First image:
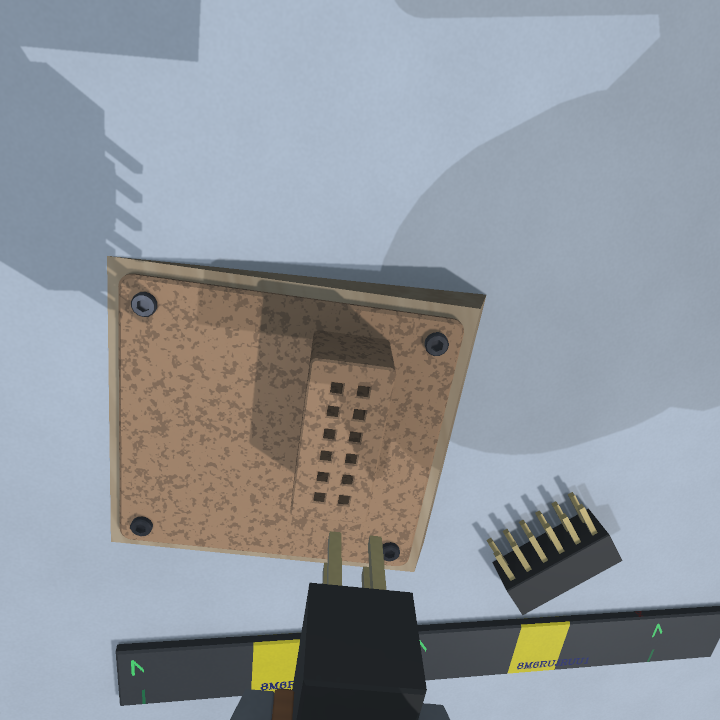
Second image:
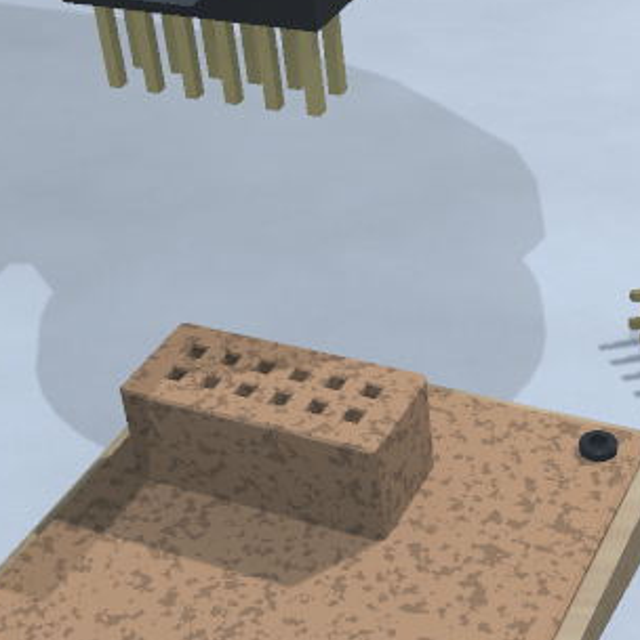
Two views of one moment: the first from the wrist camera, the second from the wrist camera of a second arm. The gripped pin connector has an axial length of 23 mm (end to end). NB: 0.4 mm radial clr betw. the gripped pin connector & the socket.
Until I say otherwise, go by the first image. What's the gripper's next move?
It's lined up and straight, so slide it straight in.
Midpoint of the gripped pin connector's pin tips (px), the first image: [340, 612]
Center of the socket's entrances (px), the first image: [340, 447]
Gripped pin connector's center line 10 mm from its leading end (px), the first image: [340, 679]
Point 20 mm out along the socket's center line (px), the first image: [340, 512]
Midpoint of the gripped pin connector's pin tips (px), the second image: [226, 88]
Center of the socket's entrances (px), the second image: [271, 381]
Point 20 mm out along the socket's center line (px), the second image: [250, 248]
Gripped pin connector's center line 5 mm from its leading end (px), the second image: [219, 47]
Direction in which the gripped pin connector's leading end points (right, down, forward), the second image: [0.10, 0.82, 0.56]
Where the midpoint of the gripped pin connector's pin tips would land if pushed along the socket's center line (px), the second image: [271, 381]
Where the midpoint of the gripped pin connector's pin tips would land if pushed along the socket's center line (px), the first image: [340, 447]
